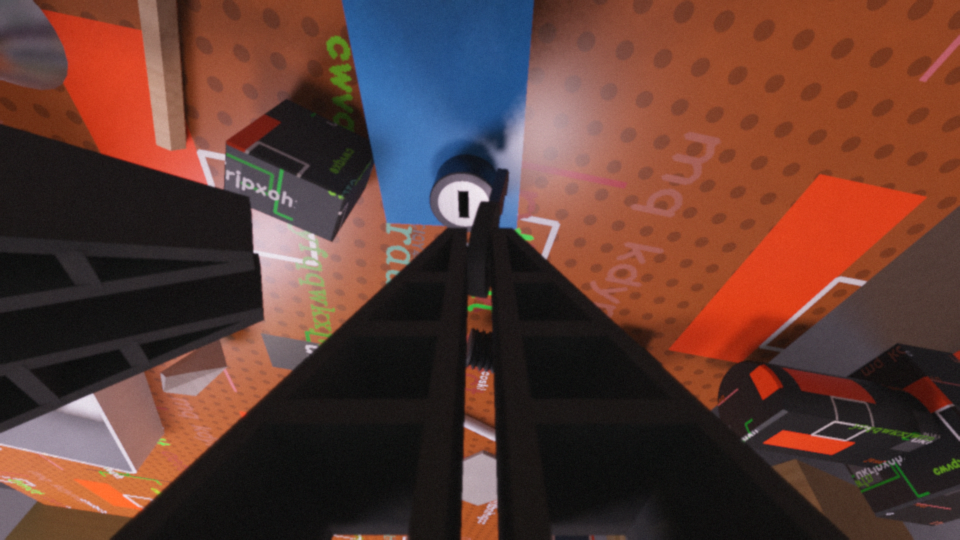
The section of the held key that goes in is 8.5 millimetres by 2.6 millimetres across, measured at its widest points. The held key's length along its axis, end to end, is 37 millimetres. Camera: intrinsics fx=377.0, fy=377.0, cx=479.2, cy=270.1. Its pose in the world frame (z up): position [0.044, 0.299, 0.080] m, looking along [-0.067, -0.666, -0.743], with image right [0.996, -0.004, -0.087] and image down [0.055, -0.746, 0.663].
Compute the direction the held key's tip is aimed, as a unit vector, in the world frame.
[0.11, 0.11, -0.99]

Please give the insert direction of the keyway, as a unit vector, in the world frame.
[0.00, 0.00, -1.00]

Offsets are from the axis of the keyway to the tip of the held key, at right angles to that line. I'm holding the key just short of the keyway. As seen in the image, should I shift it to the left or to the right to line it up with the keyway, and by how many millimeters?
To the left, 9.7 mm

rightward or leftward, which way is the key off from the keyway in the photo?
rightward

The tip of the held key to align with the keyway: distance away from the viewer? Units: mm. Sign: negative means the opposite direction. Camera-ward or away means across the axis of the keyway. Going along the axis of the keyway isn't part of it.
11.0

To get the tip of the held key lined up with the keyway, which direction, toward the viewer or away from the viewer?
away

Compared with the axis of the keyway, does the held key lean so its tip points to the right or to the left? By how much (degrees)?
5.4 degrees right

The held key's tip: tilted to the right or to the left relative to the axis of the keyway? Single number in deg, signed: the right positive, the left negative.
5.4

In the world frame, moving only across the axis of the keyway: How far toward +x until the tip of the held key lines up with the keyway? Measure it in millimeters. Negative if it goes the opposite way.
-11.1

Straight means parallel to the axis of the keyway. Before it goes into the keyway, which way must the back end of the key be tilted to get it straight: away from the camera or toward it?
The back end must be tilted 7.1° toward the camera.

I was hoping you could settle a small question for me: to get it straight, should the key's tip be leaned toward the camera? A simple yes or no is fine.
No

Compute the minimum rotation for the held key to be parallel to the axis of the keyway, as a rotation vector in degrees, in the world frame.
[-6, 6, 0]

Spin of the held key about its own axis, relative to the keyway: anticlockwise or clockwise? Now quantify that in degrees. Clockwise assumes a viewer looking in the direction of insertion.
0.0 degrees

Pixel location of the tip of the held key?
[504, 176]

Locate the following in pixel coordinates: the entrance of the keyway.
[463, 204]

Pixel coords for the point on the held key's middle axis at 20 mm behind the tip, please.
[490, 225]

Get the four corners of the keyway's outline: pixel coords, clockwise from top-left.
[457, 190], [469, 190], [469, 218], [458, 217]

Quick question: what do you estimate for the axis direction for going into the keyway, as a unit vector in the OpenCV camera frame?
[0.09, -0.66, 0.74]

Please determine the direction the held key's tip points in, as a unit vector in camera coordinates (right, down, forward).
[0.19, -0.73, 0.65]

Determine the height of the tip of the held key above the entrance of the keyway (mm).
0.4

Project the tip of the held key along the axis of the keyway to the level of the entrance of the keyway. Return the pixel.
[504, 175]

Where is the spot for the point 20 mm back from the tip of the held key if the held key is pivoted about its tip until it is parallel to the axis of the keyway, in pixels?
[500, 218]
